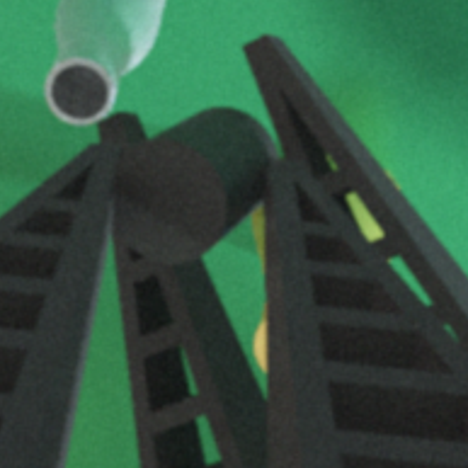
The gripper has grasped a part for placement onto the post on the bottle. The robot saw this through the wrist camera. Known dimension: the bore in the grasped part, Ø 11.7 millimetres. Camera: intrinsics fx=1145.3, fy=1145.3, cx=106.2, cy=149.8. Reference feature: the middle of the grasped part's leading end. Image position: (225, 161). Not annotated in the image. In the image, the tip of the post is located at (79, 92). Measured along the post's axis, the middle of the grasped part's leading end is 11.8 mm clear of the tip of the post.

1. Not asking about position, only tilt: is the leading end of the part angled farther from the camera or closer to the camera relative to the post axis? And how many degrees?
5° farther
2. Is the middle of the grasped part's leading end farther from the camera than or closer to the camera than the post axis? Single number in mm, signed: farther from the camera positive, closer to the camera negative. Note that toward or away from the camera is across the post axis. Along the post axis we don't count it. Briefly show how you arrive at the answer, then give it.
Leading end at (225, 161), post at (79, 92)
Gap along the axis ≈ 11.8 mm
Pushed straight on, it lands at (225, 131)
Its miss has a component of 10.8 px farther from the camera
Scale that way ≈ 6.08 px/mm
Offset = 10.8 / 6.08 = 1.8 mm
Answer: 1.8
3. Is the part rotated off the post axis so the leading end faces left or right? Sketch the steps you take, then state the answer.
Leading end at (225, 161)
20 mm back along its center line: (174, 196)
If it were straight, that would be at (223, 222)
The difference has a component of 52.8 px left
At about 7.8 px/mm, that's 52.8 / 7.8 = 6.8 mm
Its tail end leans asin(6.8 / 20) = 20° that way, so its leading end points right
Answer: right
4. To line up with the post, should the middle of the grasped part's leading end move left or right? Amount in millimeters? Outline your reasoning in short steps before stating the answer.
Leading end at (225, 161), post at (79, 92)
Gap along the axis ≈ 11.8 mm
Pushed straight on, it lands at (225, 131)
Its miss has a component of 151.2 px right
Scale that way ≈ 6.51 px/mm
Offset = 151.2 / 6.51 = 23.2 mm
Answer: 23.2 mm left
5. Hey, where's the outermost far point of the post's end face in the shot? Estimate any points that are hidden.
(74, 124)
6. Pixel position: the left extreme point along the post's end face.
(45, 85)
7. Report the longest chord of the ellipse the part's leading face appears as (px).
113
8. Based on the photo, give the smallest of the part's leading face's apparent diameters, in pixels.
103
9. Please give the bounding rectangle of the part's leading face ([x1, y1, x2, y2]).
[172, 106, 279, 216]
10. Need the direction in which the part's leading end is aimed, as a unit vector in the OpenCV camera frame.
[0.42, -0.22, 0.88]
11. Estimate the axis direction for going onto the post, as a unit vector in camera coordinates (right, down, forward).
[0.11, -0.38, 0.92]
